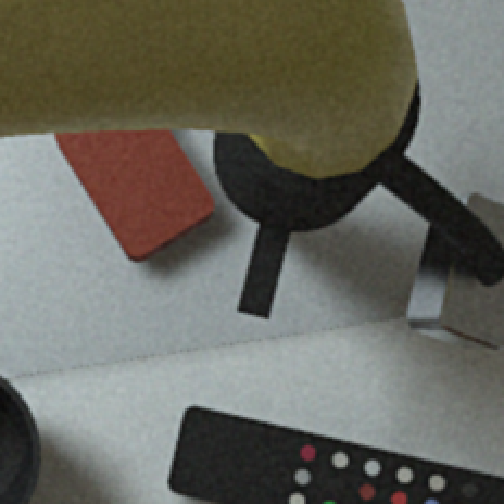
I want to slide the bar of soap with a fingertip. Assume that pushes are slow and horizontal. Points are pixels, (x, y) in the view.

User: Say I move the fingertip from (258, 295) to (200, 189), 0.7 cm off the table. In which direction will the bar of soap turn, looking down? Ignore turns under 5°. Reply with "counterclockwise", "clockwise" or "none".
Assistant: counterclockwise
